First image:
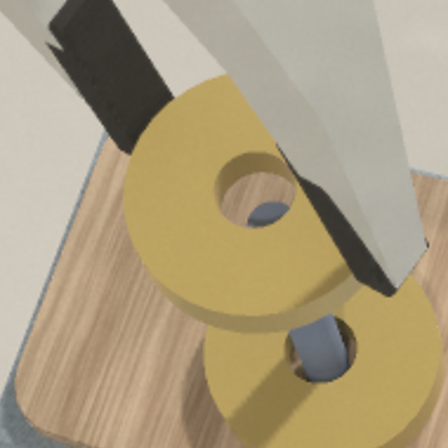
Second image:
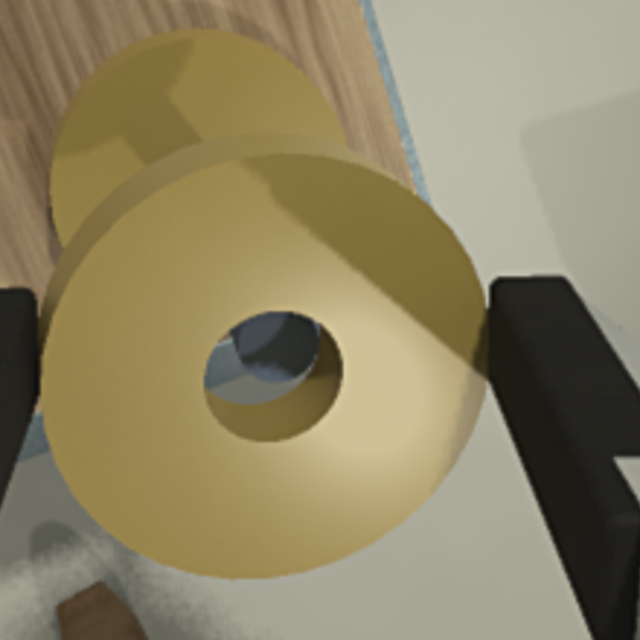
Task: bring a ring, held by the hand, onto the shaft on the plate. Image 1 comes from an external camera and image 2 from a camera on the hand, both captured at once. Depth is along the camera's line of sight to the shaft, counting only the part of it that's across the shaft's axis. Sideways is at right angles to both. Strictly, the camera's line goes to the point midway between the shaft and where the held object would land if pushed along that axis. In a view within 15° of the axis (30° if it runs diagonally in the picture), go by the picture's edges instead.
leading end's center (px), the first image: (261, 210)
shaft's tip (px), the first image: (272, 224)
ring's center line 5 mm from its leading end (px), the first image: (257, 197)
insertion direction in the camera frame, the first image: [0.24, 0.49, 0.84]
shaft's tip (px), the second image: (279, 344)
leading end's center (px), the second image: (255, 342)
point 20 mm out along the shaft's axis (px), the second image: (326, 443)
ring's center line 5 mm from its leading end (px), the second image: (266, 364)
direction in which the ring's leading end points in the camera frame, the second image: [-0.22, -0.30, 0.93]
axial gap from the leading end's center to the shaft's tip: 1 mm
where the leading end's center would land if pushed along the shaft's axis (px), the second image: (253, 338)
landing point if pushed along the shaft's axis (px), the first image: (262, 212)
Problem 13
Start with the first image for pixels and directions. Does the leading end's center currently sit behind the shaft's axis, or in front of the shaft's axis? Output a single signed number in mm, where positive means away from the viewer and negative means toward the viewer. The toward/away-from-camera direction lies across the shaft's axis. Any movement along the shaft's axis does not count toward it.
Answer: 2
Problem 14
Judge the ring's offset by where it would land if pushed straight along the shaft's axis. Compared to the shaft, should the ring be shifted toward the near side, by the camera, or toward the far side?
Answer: Toward the near side, 2 mm.
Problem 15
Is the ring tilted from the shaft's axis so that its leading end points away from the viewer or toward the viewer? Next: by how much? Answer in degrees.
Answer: 1.7 degrees away
